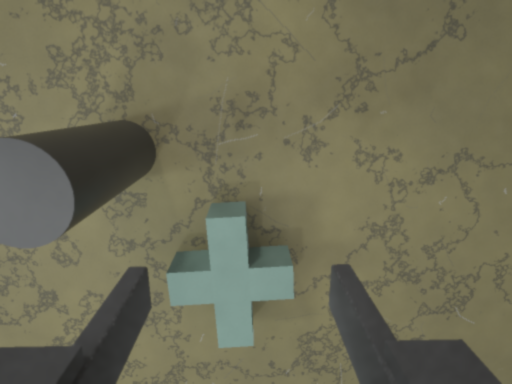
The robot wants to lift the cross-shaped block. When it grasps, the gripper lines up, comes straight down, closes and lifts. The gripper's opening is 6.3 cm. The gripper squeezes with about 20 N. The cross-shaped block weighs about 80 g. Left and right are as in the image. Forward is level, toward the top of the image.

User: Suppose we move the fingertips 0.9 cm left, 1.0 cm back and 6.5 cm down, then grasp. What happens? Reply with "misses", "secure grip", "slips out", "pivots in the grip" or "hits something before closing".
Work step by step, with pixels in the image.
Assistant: Open fingertips: (170, 237) and (284, 236)
Their height above the table: 3.4 cm
Way in: clear.
Between the pads: nothing. They close 0.6 cm short of it.
Answer: misses
